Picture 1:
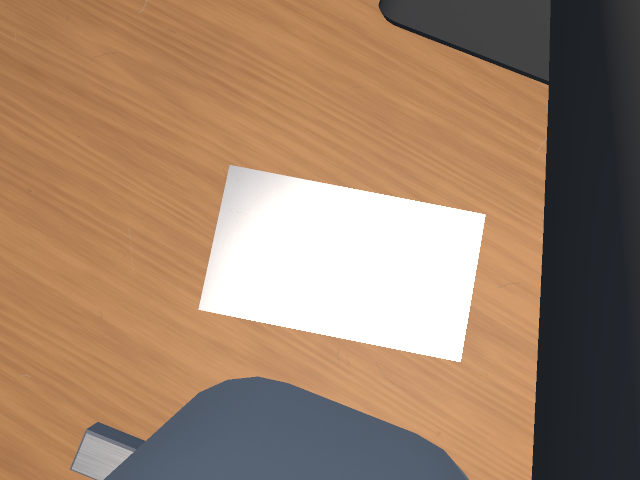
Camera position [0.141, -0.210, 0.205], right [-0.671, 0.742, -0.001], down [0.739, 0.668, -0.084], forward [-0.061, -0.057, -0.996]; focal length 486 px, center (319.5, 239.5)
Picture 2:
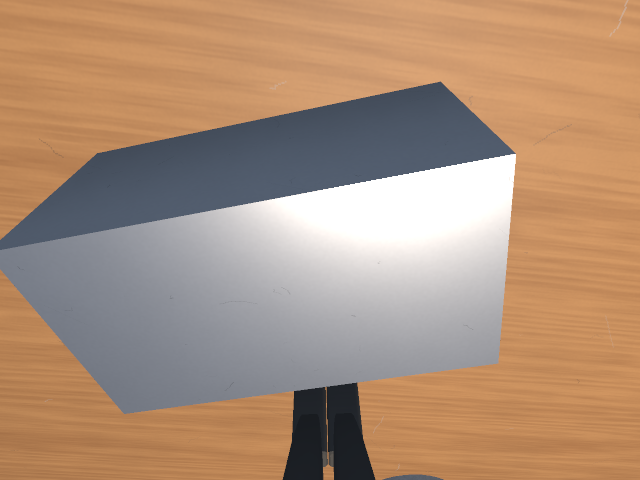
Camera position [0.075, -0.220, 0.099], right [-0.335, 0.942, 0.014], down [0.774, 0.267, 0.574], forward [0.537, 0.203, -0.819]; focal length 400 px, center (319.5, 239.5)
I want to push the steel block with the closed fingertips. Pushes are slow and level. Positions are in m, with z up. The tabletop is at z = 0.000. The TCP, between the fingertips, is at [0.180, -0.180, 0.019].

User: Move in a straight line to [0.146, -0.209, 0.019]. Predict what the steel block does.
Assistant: It slides, and turns clockwise by about 10° (seen from above).
